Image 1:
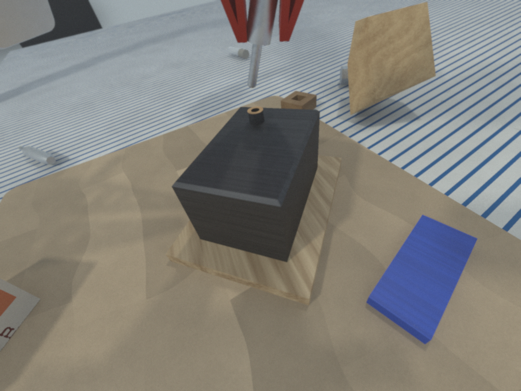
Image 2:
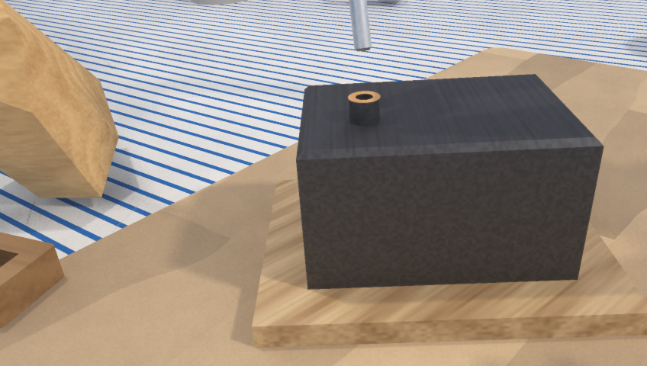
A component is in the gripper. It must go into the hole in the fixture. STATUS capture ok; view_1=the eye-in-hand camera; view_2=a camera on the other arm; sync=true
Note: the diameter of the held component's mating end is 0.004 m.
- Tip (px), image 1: [251, 86]
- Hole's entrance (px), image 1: [255, 110]
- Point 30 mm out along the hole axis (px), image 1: [243, 38]
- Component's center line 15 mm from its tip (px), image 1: [256, 49]
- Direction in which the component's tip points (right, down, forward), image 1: [-0.17, 0.67, 0.72]
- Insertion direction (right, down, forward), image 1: [0.13, 0.70, 0.70]
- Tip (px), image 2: [363, 50]
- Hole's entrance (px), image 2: [364, 96]
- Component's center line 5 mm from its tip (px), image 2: [360, 28]
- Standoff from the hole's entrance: 11 mm
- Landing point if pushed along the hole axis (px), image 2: [364, 96]
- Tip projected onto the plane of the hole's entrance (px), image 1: [255, 110]

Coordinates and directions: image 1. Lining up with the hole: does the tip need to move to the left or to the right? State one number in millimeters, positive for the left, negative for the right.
0

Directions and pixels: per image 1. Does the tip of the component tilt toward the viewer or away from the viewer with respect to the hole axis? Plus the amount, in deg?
4 degrees away

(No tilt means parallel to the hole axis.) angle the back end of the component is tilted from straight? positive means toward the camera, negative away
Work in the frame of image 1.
+4°

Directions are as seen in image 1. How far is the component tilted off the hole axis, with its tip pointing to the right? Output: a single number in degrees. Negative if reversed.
-17
